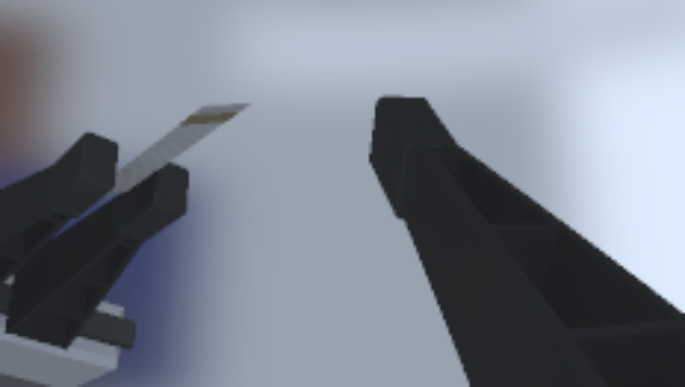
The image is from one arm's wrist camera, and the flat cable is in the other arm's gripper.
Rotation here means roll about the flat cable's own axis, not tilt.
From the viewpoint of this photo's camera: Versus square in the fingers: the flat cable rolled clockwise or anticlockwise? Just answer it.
anticlockwise
